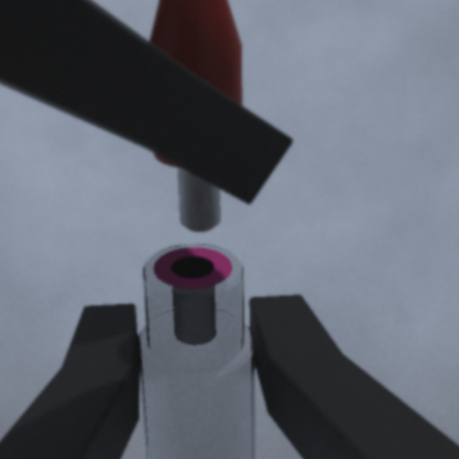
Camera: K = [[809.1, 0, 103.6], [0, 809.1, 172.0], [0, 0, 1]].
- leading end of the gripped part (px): x=200, y=225
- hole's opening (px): x=192, y=267
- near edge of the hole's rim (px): x=192, y=279
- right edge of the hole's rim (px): x=214, y=266
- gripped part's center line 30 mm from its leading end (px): x=192, y=4
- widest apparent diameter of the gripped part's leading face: 29 px
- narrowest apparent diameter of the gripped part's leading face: 14 px
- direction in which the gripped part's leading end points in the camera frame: [0.08, 0.90, 0.42]
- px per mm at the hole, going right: 7.2
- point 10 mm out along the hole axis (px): x=190, y=203
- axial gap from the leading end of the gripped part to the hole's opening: 7 mm
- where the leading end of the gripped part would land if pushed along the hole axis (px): x=201, y=269
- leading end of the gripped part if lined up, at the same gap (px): x=190, y=223

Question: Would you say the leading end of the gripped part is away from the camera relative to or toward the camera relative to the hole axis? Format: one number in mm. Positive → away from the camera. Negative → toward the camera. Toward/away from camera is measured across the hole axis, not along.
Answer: -1

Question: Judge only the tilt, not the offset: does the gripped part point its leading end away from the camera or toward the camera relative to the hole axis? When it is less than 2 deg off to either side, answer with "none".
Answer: none
